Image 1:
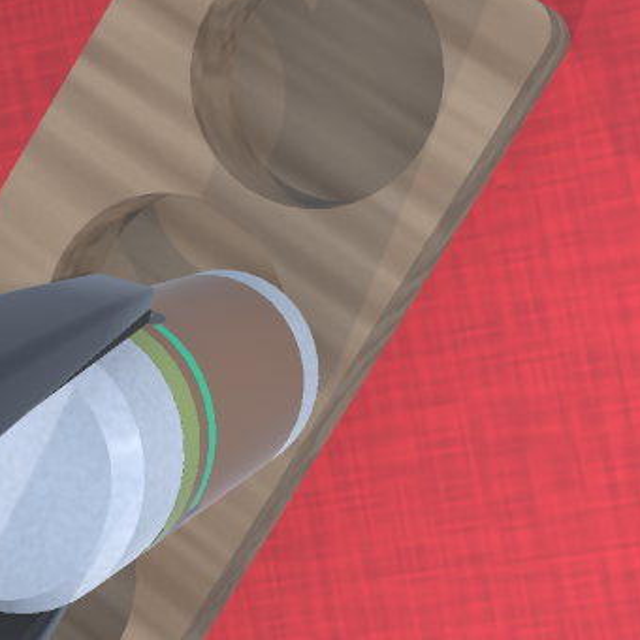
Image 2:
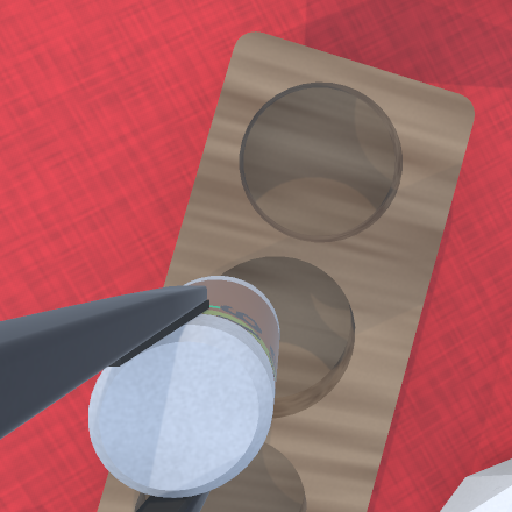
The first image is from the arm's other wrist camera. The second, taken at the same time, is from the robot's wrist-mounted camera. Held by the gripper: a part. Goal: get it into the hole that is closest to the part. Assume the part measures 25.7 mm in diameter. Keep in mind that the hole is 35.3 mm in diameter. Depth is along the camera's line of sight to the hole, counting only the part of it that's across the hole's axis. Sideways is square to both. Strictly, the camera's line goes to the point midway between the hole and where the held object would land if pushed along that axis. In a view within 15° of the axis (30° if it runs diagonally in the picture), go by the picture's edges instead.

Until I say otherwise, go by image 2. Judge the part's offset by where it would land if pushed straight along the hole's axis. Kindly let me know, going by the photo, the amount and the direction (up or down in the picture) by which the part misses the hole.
Up, 2 mm
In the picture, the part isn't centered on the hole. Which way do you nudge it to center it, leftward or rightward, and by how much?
Rightward, 11 mm
